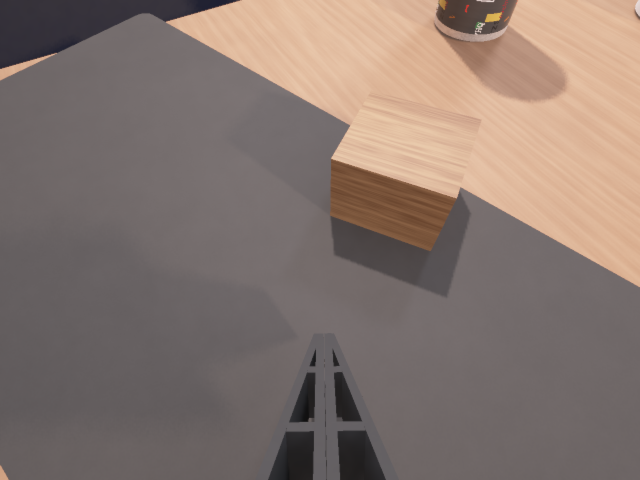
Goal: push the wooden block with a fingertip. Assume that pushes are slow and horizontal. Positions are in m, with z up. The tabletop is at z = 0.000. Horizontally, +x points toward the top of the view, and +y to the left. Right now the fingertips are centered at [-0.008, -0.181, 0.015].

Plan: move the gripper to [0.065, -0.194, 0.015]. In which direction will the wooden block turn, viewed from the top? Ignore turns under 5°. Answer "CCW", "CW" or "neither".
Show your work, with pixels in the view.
The push goes from [324, 348] to [352, 191].
In the view, it goes mostly up.
The center of mass is at [400, 170]. Projected to the push's height, it's at [398, 178].
The push's line passes left of the center of mass.
Pushing up, left of the center of mass, turns it clockwise.
Answer: CW

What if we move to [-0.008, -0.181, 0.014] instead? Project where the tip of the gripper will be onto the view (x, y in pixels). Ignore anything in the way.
[324, 348]
